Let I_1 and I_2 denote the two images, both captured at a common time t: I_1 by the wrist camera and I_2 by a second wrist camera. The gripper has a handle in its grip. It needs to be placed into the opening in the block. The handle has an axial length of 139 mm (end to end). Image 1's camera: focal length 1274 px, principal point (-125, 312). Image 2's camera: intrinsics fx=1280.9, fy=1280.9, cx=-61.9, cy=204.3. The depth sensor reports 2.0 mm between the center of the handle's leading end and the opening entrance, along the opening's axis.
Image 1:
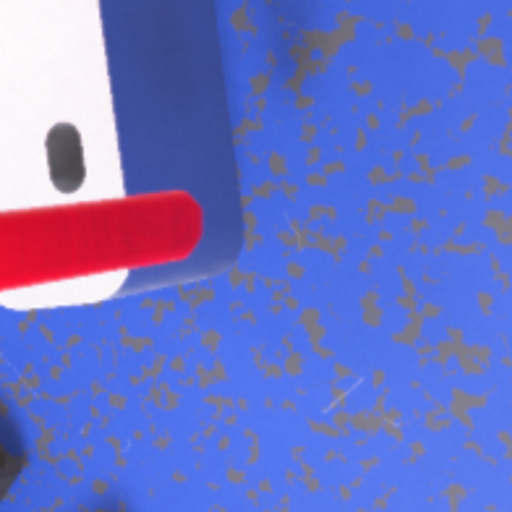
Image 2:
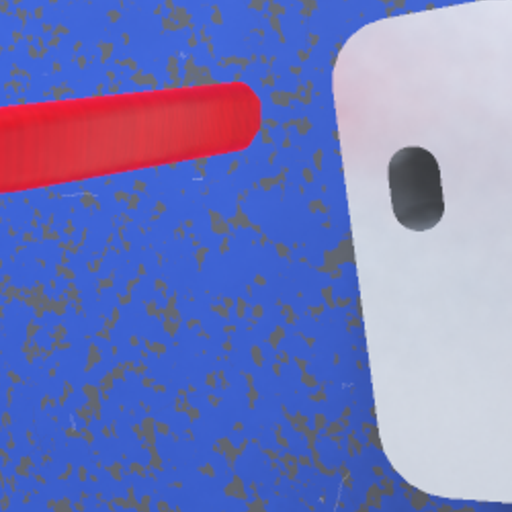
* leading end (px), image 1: (192, 223)
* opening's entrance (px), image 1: (65, 157)
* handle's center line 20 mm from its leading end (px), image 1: (116, 234)
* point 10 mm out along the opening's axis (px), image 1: (28, 160)
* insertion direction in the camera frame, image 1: [0.69, -0.13, 0.71]
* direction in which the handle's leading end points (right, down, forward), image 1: [0.70, -0.13, 0.70]
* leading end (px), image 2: (250, 114)
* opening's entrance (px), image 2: (415, 188)
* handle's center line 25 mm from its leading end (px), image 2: (159, 127)
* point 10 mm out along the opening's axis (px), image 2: (384, 197)
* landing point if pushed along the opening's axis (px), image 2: (257, 113)
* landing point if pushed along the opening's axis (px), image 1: (199, 222)
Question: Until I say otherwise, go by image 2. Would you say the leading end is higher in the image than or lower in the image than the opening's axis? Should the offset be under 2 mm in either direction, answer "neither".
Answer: higher
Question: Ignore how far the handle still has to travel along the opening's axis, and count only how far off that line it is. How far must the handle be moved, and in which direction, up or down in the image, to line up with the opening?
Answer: 15 mm down
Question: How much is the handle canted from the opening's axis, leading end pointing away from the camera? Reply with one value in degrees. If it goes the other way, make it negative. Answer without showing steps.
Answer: +1
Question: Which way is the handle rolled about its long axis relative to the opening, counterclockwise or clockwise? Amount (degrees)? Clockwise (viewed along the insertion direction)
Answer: 12° clockwise
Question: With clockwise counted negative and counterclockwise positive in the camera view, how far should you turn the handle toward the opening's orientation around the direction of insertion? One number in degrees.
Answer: +12°
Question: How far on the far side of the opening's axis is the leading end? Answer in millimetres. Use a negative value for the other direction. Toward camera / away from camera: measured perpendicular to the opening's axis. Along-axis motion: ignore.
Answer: +21
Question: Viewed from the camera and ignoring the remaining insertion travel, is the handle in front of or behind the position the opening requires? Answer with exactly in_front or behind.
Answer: behind
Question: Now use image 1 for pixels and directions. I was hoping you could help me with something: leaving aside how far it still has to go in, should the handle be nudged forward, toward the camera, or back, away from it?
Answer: back
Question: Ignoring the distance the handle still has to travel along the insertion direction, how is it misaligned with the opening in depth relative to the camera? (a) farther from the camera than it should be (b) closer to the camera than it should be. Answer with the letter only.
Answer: b
